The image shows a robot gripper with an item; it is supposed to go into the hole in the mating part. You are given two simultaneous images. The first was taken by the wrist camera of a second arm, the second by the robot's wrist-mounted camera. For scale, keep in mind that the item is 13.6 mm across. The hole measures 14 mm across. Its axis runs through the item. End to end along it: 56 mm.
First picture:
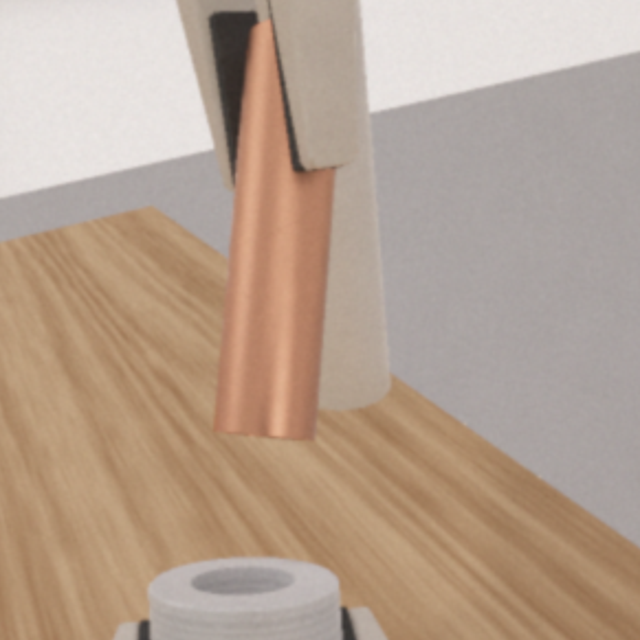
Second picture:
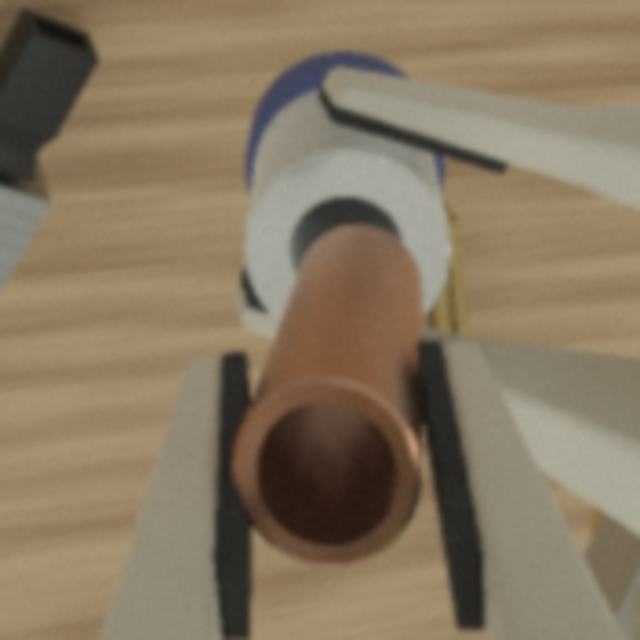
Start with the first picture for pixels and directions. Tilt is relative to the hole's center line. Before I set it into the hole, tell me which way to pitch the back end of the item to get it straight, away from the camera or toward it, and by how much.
Toward the camera by 8°
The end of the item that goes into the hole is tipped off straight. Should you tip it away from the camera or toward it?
away
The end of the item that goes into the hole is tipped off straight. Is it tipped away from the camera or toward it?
toward
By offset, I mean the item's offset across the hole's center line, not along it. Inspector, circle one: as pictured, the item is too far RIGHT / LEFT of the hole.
Right
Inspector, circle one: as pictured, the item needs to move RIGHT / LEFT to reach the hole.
Left
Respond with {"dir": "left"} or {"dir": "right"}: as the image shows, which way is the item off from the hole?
{"dir": "right"}
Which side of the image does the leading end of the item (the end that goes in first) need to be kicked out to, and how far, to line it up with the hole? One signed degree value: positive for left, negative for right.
-8°
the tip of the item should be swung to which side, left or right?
right
